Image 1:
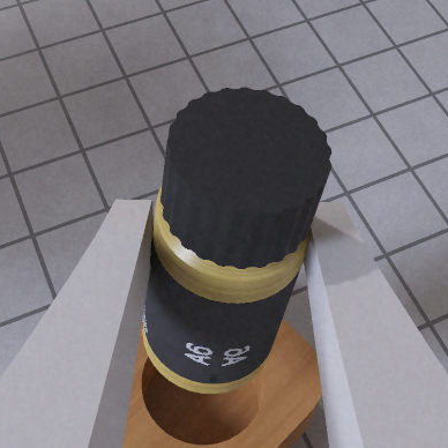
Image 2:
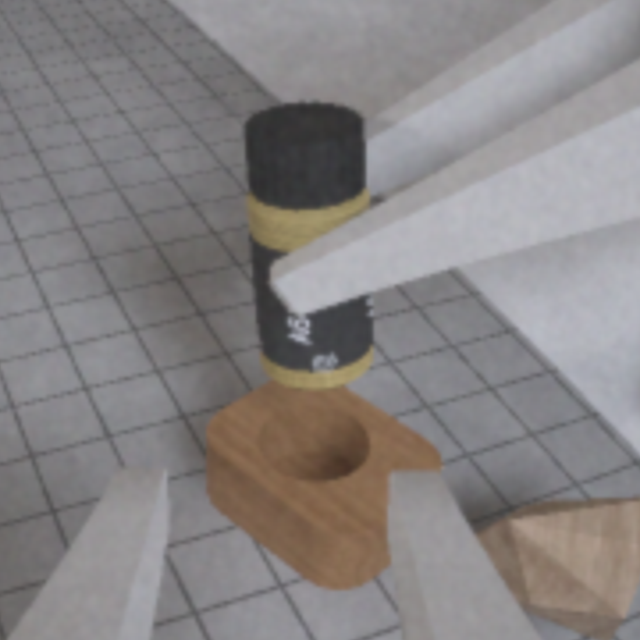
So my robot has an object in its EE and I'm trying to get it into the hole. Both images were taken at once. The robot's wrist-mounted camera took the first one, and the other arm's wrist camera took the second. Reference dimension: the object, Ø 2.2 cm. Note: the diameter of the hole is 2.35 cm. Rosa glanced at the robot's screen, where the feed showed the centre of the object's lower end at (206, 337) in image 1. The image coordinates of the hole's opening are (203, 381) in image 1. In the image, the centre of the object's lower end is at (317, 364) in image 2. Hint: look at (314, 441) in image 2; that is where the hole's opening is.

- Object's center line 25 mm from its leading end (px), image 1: (224, 257)
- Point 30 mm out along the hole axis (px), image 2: (323, 325)
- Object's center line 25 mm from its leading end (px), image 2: (311, 251)
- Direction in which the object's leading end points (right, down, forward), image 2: [0.07, 0.82, 0.57]
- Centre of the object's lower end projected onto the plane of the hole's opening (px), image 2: (311, 441)
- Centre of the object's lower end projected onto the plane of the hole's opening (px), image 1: (203, 378)
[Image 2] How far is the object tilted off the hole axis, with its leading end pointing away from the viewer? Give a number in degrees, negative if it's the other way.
-4
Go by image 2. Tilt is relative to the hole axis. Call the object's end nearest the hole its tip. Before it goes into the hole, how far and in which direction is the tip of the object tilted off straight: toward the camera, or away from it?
4° toward the camera
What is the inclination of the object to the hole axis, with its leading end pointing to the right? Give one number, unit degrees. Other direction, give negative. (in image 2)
+6
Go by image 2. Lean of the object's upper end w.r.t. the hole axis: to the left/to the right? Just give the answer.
Left
